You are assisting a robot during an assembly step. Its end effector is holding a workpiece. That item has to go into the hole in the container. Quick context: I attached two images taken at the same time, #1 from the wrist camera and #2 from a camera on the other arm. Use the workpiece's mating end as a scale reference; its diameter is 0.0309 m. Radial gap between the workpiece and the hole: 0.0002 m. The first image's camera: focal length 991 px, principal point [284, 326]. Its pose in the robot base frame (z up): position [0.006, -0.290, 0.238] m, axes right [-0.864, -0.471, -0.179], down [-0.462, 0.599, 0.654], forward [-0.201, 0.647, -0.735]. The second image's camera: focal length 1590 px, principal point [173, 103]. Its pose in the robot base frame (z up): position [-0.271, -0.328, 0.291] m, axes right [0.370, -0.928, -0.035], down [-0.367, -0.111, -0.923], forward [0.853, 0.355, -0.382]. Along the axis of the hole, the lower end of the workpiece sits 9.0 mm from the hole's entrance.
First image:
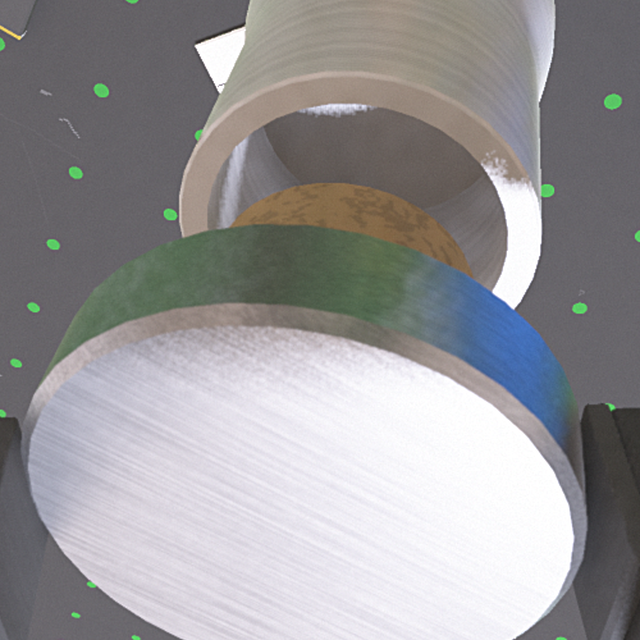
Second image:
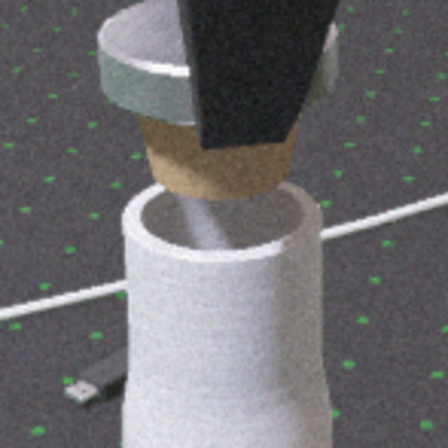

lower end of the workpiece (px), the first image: [341, 294]
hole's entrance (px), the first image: [354, 239]
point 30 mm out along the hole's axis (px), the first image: [307, 456]
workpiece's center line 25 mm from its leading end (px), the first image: [297, 495]
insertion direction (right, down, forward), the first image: [0.18, -0.65, 0.74]
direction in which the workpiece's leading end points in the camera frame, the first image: [0.18, -0.65, 0.73]
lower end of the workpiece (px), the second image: [220, 169]
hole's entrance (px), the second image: [221, 212]
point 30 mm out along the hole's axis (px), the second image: [218, 66]
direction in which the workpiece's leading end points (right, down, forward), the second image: [0.04, 0.92, 0.38]
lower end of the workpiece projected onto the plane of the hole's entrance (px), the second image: [221, 212]
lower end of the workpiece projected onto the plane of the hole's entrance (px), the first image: [353, 239]
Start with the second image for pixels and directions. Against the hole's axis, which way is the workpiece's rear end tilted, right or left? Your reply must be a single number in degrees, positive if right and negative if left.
0
